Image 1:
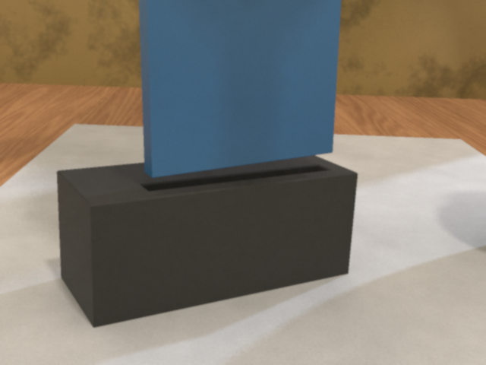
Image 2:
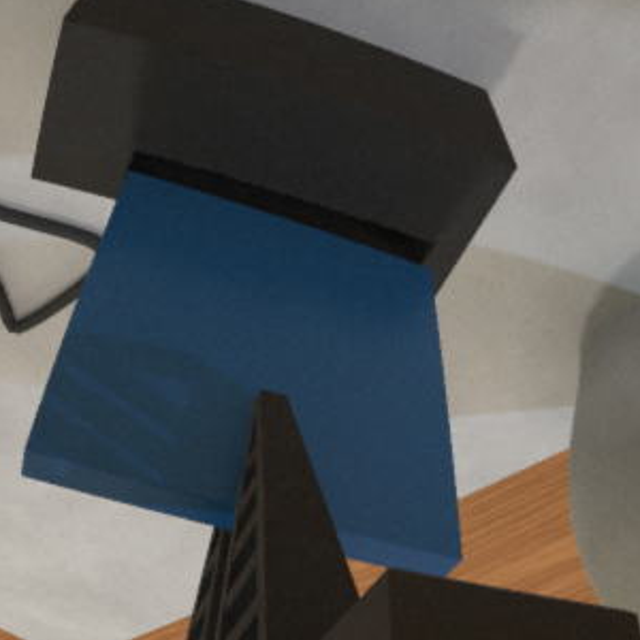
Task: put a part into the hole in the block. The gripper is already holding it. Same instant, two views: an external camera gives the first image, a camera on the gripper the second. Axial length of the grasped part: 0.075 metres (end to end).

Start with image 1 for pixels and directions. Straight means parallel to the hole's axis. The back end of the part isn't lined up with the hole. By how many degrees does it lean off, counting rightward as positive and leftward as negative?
-2°

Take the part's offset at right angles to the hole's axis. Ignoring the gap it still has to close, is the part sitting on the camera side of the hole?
Yes

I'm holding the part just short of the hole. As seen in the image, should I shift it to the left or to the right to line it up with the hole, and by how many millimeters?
To the left, 0.8 mm

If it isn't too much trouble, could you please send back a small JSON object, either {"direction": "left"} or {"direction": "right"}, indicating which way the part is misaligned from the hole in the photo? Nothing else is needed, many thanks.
{"direction": "right"}
